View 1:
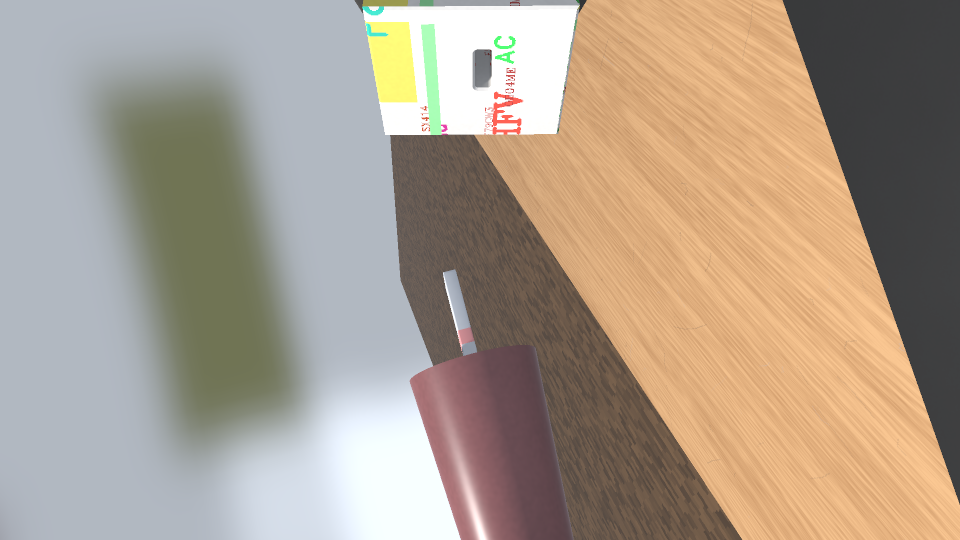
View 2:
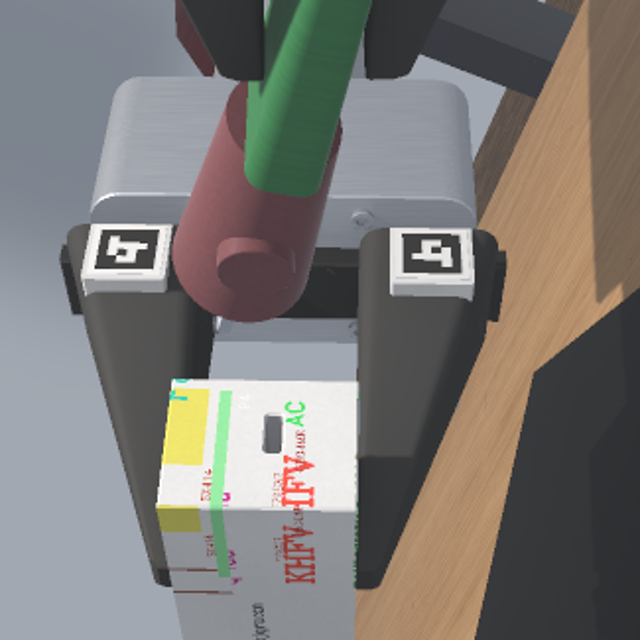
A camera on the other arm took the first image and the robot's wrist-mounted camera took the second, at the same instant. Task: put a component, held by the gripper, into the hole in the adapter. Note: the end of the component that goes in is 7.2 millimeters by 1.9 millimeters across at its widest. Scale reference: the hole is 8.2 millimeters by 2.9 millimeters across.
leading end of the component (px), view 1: [450, 277]
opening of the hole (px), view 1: [483, 70]
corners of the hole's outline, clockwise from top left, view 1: [474, 51], [492, 50], [491, 89], [474, 89]
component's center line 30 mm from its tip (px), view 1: [503, 484]
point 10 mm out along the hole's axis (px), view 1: [484, 114]
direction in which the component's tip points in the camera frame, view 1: [-0.25, -0.92, 0.31]
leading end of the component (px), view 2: [224, 311]
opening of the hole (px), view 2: [274, 432]
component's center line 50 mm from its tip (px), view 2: [301, 66]
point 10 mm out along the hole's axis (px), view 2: [271, 394]
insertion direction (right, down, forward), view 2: [0.00, 0.57, 0.82]
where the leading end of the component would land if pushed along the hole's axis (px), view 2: [240, 465]
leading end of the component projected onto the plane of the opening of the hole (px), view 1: [452, 101]

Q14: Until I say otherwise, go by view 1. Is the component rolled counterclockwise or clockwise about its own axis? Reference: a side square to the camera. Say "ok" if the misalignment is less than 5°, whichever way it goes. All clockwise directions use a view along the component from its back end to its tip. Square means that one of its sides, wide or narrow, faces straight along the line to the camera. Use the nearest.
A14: ok

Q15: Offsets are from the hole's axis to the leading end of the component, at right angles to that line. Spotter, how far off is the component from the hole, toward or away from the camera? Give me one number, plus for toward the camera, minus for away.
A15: -7.1 mm

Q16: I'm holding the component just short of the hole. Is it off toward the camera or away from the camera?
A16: It's off away from the camera.

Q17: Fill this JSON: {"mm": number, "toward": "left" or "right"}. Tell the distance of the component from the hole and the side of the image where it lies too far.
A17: {"mm": 5.3, "toward": "left"}

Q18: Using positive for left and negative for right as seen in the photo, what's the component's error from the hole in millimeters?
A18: +5.3 mm

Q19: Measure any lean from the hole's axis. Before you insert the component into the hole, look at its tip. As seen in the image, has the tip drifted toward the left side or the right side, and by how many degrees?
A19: The left side, 14 degrees

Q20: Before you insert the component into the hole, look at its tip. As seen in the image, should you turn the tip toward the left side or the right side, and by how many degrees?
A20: The right side, 14 degrees

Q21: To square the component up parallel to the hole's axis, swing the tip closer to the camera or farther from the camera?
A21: farther

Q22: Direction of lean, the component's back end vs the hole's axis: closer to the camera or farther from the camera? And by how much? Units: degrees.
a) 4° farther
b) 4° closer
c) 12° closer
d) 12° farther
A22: d
